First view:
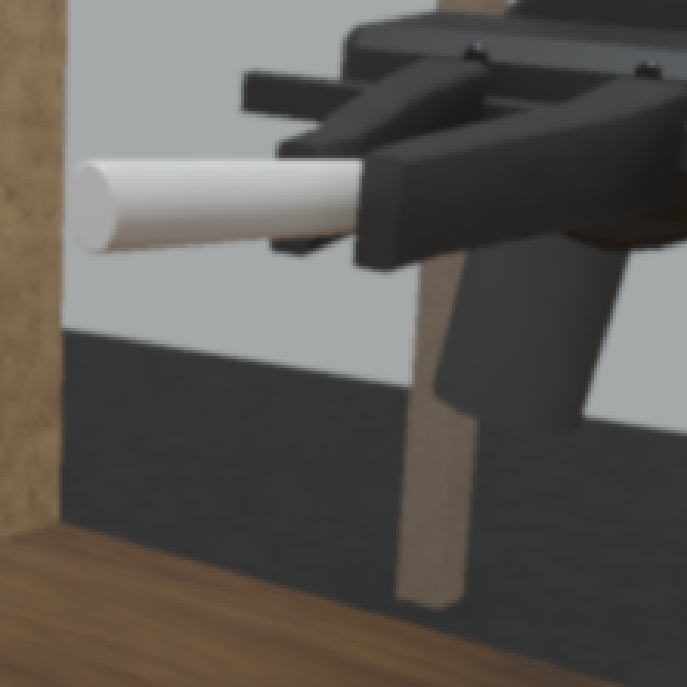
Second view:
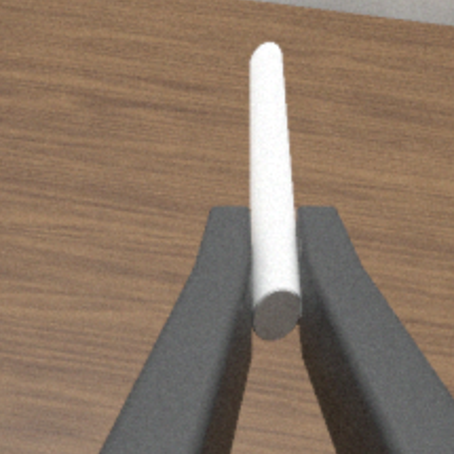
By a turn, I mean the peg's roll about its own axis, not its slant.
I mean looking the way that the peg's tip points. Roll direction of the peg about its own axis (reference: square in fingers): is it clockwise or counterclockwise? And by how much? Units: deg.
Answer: 16° clockwise
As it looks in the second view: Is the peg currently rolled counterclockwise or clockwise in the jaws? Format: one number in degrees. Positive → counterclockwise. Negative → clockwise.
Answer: -16
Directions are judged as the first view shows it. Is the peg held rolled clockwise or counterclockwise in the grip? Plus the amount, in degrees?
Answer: 16° counterclockwise
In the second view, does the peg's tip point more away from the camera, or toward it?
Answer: away
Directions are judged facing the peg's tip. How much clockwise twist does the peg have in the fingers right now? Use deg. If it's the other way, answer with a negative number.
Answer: -16
